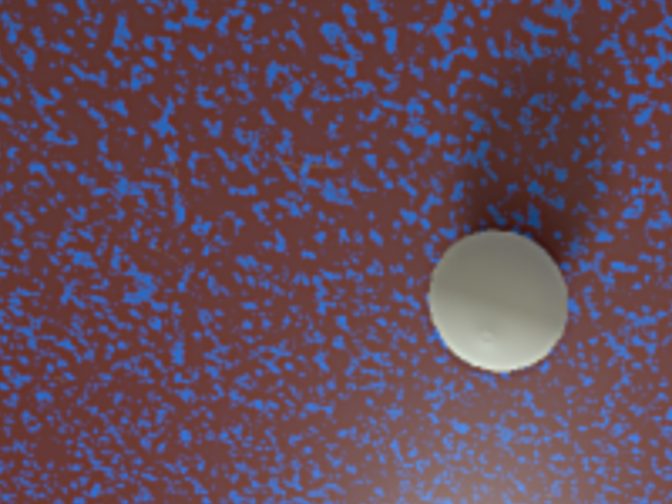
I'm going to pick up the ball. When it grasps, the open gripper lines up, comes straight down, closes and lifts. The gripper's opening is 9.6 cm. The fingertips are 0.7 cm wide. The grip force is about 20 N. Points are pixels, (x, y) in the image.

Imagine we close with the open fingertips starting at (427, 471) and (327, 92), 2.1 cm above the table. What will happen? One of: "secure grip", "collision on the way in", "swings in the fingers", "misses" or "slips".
misses
